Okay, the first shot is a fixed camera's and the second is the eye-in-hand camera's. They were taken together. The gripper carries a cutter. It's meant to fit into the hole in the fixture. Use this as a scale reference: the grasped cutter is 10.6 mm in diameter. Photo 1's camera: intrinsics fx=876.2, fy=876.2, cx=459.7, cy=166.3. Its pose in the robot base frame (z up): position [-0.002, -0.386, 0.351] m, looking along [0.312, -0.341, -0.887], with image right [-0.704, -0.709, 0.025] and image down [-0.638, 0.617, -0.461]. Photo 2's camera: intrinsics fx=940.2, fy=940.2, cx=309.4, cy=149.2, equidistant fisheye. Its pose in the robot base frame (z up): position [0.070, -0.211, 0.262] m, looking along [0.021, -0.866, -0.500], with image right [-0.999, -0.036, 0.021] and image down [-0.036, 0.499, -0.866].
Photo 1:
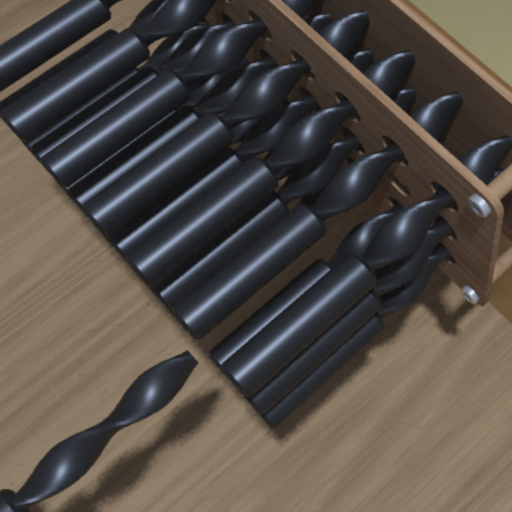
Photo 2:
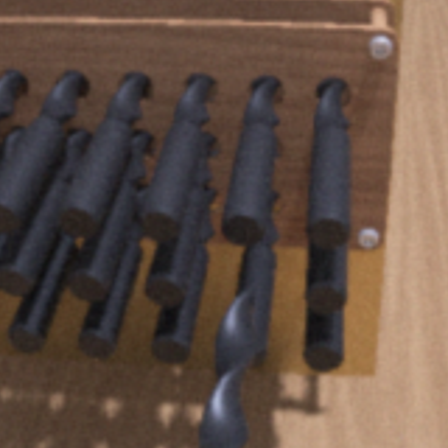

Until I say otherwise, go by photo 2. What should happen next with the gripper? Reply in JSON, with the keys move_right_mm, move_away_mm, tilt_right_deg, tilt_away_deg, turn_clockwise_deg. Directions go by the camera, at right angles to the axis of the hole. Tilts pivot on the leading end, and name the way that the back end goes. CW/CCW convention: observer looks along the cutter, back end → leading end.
{"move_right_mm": -0.1, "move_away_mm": 0.0, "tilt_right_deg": 0, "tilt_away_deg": 0, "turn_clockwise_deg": 0}
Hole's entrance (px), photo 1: (397, 182)
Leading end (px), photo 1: (193, 356)
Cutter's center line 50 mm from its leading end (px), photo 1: (28, 495)
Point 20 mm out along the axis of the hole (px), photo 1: (346, 225)
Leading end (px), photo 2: (243, 304)
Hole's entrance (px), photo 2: (266, 149)
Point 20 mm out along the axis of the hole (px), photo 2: (261, 183)
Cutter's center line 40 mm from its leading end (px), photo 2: (225, 426)
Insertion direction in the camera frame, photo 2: [0.04, -0.50, 0.87]
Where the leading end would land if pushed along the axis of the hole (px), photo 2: (267, 149)
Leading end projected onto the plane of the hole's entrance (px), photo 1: (397, 182)
